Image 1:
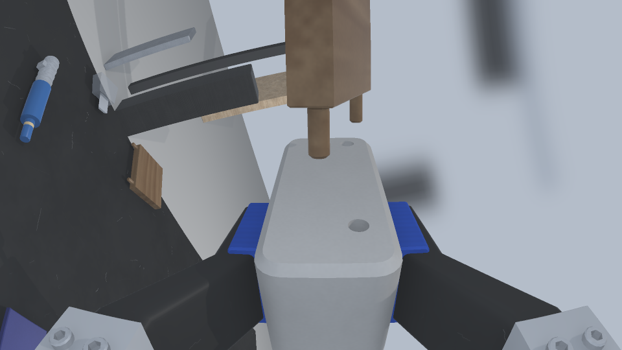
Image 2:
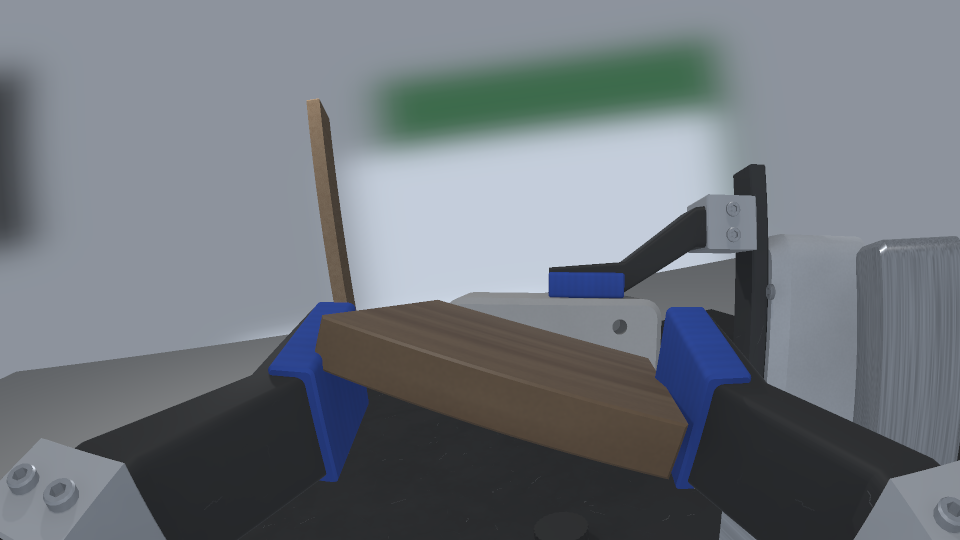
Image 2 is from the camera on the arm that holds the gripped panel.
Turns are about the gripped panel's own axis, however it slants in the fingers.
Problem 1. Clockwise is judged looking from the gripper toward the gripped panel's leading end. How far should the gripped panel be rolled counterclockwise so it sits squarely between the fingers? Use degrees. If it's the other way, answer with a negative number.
14
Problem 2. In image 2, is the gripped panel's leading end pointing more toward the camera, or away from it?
away
